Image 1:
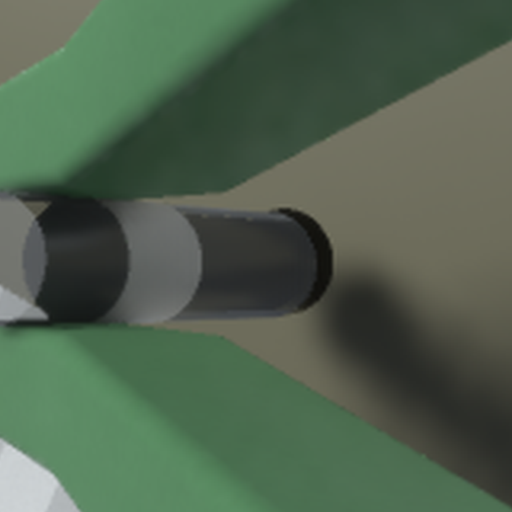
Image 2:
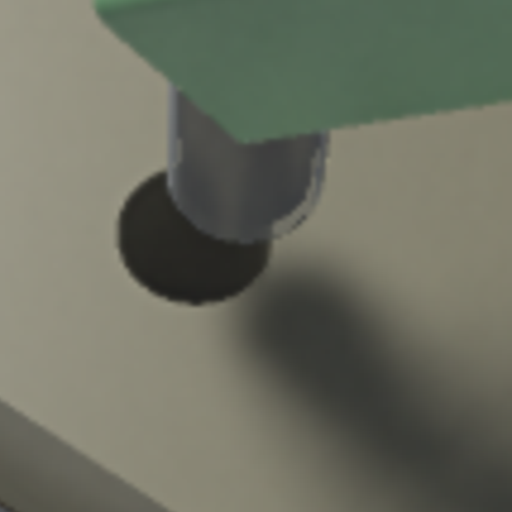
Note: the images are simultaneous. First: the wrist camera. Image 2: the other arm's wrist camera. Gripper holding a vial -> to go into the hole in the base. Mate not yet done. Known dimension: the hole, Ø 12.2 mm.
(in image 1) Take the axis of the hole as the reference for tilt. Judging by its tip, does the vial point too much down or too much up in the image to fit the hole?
down
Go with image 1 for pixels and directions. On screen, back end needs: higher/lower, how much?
Lower, 2°
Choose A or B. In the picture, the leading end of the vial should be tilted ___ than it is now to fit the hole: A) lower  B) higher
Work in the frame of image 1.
B
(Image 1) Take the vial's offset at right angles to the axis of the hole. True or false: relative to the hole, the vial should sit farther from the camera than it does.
True
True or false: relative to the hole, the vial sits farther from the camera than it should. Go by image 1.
False
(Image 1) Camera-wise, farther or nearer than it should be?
Nearer
